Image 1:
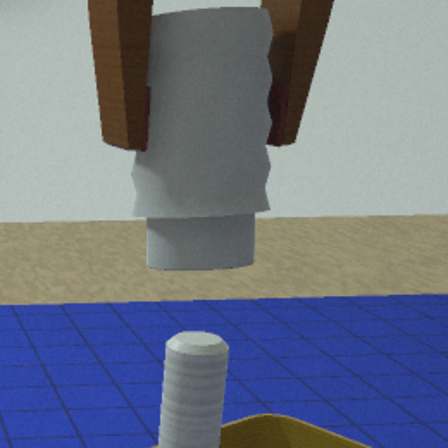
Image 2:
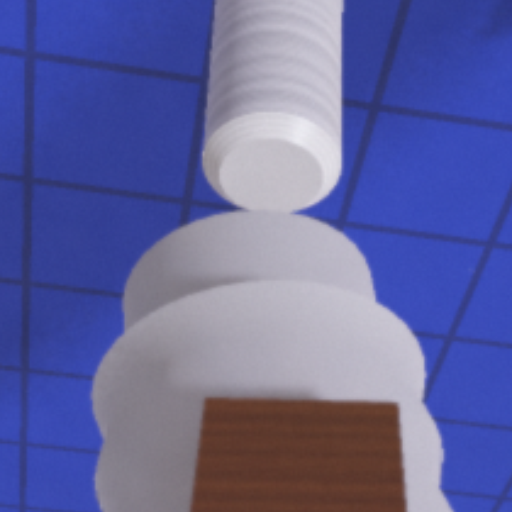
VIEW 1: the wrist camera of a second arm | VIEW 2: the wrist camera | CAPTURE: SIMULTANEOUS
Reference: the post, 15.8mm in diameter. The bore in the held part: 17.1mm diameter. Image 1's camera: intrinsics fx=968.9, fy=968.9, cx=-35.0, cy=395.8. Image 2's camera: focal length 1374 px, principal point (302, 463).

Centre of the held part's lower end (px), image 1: (200, 264)
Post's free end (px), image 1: (198, 338)
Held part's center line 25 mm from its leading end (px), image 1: (199, 160)
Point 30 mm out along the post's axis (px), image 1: (208, 221)
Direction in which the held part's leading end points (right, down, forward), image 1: [0.06, 0.97, 0.24]
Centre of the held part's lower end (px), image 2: (248, 298)
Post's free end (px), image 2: (271, 177)
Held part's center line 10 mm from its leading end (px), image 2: (257, 373)
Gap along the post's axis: 19.9 mm
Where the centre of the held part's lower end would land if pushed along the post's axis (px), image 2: (255, 161)
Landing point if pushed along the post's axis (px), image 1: (193, 340)

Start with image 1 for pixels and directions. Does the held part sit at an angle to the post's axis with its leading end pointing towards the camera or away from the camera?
Towards

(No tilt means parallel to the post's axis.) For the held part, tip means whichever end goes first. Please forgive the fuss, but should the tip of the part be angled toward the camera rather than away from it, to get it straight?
No

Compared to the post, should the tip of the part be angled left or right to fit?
Left.

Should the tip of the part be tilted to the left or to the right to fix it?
The tip should be tilted to the left.

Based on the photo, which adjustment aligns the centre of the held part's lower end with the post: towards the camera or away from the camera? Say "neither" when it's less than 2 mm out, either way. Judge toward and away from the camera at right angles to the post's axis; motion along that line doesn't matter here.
Away

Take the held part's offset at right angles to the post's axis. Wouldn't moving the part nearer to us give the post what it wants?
No

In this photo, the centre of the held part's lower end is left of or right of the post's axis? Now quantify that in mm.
1.2 mm left

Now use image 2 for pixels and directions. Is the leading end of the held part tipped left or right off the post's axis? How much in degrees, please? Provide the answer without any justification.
8° left

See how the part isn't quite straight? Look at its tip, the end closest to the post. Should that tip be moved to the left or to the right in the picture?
Right
